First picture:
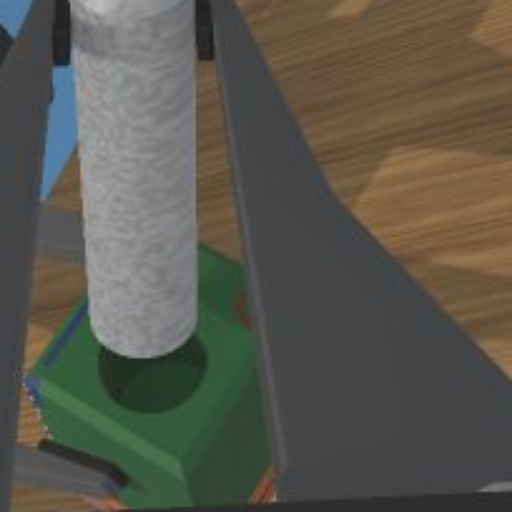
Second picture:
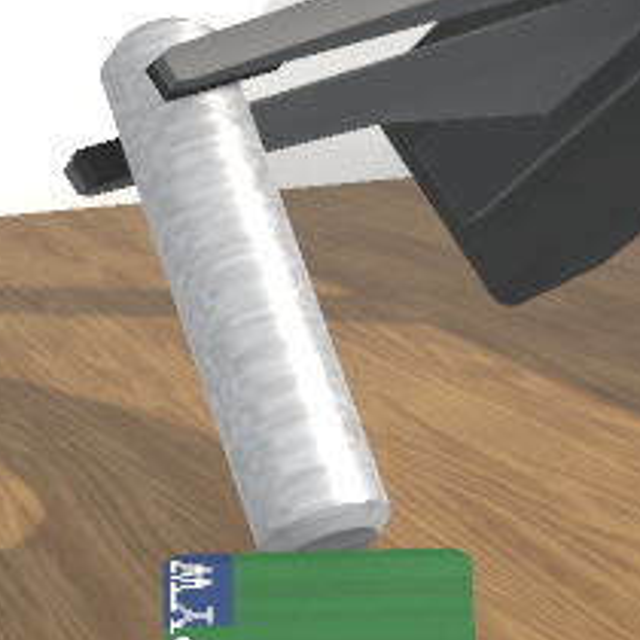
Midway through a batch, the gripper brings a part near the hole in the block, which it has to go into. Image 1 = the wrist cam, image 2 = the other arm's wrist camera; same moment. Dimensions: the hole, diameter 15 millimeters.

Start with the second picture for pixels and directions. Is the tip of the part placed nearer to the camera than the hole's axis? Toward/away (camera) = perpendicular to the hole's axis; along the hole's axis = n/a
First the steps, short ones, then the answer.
The second picture: leading end at (331, 549), hole at (353, 596)
The first picture: leading end at (144, 324), hole at (152, 359)
Let g be the gap along the axis, d the offset away from the second picture's camera, and s the offset to the right in the second picture
s ≈ -2.2 mm
In the second picture it looks 4.9 mm out along the axis: 0.94 g - 0.35 d = 4.9
In the first picture it looks 0.4 mm across the axis (right is positive): 0.62 d - 0.78 s = 0.4
Solving: g = 4.4 mm, d = -2.1 mm
Final answer: yes

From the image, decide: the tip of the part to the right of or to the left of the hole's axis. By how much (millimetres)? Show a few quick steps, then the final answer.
Leading end at (331, 549), hole at (353, 596)
Gap along the axis ≈ 4.5 mm
Pushed straight in, it lands at (332, 590)
Its miss has a component of 21.2 px to the left
Scale that way ≈ 9.85 px/mm
Offset = 21.2 / 9.85 = 2.2 mm
Final answer: 2.2 mm left

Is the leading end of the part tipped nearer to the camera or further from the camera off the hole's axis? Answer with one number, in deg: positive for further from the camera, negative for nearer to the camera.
4

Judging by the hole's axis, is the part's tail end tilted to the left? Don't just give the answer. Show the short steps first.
Leading end at (331, 549)
50 mm back along its center line: (186, 130)
If it were straight, that would be at (320, 127)
The difference has a component of 132.1 px to the left
At about 9.18 px/mm, that's 132.1 / 9.18 = 14.4 mm
Its tail end leans asin(14.4 / 50) = 17° that way, so its leading end points to the right
Final answer: yes
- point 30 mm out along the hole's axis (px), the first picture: (119, 259)
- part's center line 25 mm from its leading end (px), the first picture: (139, 190)
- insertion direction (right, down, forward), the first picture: [0.10, 0.62, 0.78]
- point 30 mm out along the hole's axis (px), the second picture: (345, 334)
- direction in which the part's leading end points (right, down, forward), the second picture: [0.32, 0.92, -0.25]
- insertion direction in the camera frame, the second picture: [0.03, 0.94, -0.33]
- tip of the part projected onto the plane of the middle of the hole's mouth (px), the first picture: (148, 338)
